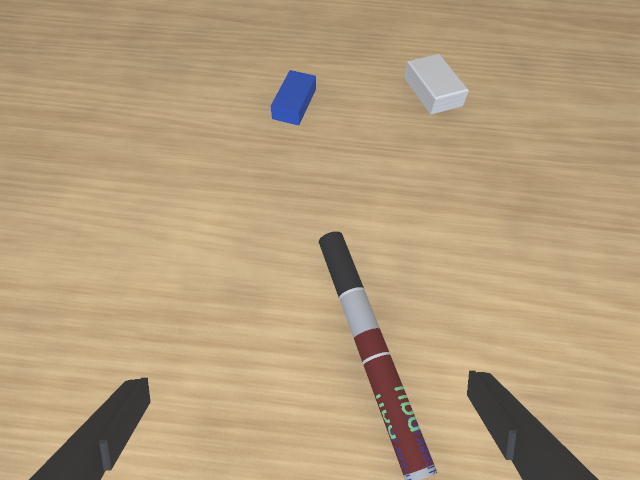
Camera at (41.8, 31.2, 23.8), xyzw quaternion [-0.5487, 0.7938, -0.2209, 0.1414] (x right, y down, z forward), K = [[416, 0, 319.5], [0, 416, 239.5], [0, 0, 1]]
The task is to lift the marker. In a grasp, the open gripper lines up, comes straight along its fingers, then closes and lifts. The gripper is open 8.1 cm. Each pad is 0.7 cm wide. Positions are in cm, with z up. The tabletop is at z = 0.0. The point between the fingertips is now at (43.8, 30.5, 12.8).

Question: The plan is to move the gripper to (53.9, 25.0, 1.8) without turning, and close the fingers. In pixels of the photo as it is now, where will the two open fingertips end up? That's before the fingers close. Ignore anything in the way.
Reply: (272, 233) and (402, 231)

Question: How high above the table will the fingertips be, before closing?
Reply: 1.8 cm

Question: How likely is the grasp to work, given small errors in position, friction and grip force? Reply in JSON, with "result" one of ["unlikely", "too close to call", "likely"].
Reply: {"result": "unlikely"}
